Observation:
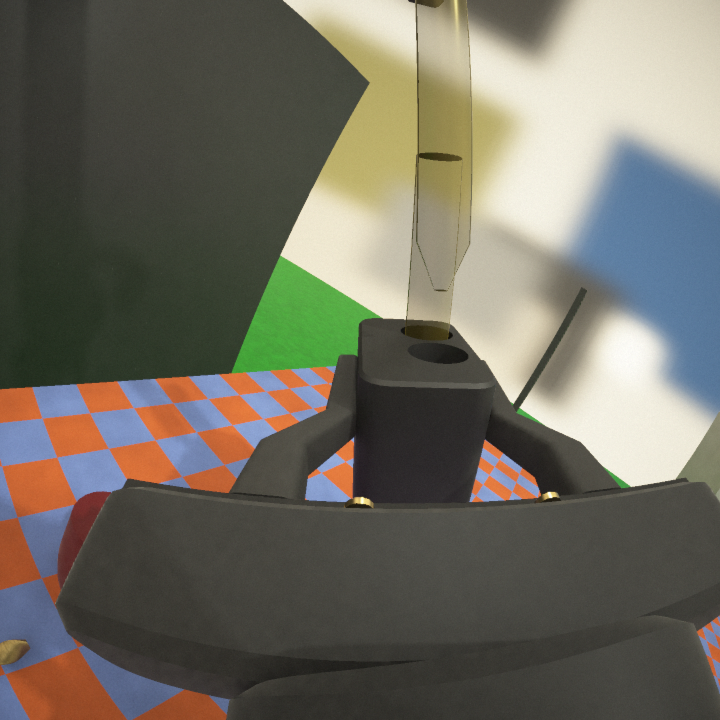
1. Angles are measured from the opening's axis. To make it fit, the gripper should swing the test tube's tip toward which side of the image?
Left

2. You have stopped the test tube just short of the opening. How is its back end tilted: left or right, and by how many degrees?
Left, 2°

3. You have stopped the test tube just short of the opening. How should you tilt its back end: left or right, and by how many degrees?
Right, 2°

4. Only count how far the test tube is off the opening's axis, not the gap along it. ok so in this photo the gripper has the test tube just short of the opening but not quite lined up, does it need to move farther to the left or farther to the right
farther to the right

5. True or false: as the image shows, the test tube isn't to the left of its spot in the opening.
False
